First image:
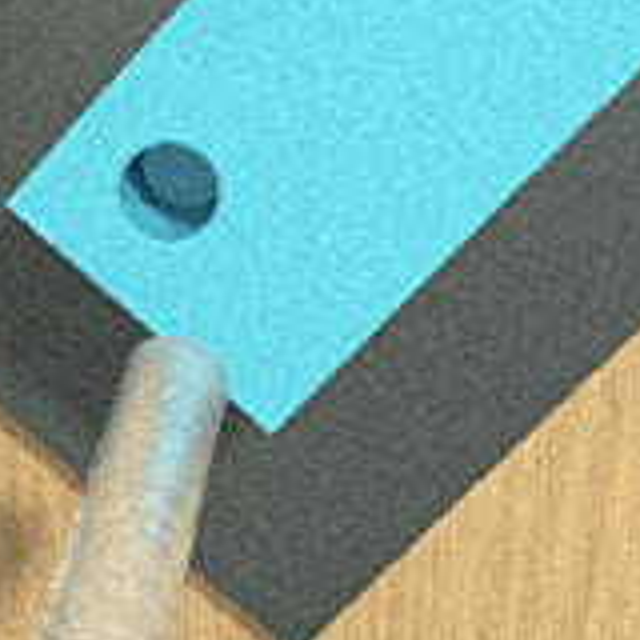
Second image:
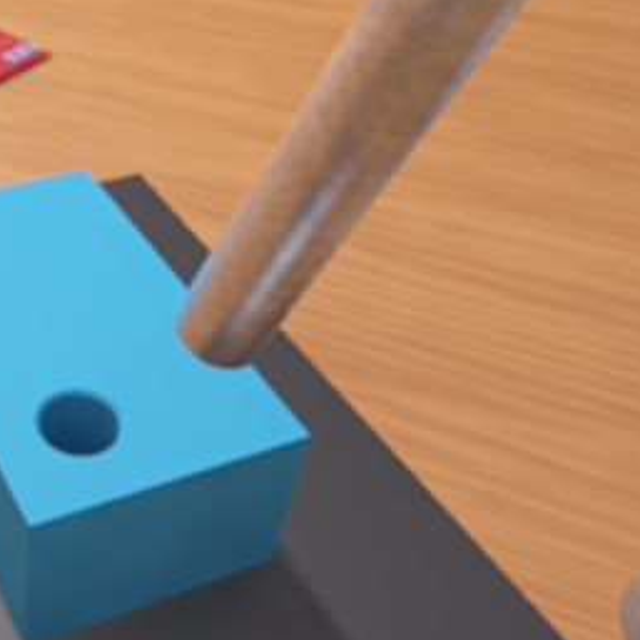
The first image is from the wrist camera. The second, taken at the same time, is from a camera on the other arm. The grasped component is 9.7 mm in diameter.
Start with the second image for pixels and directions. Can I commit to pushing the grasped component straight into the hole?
No. Tilt the grasped component's back end 15° left and 7° farther from the camera, pivoting on its tip. Move the grasped component 13.9 mm left and 0.6 mm farther from the camera. Then guide it straight in.
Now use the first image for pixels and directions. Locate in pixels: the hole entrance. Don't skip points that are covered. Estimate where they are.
(167, 194)
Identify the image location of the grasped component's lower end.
(176, 379)
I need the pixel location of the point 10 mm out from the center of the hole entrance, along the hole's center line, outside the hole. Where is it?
(155, 214)
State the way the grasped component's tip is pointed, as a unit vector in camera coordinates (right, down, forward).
[0.05, -0.68, 0.73]
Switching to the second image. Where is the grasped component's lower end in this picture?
(217, 332)
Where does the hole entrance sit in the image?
(79, 422)
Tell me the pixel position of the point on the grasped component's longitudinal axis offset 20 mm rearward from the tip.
(302, 206)
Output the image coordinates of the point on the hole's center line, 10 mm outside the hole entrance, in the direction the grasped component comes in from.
(84, 363)
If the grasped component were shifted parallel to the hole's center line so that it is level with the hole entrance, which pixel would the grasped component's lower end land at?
(194, 445)
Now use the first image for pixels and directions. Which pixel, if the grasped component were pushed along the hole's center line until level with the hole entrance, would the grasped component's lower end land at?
(195, 324)
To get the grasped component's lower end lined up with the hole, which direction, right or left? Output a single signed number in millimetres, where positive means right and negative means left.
-2.3
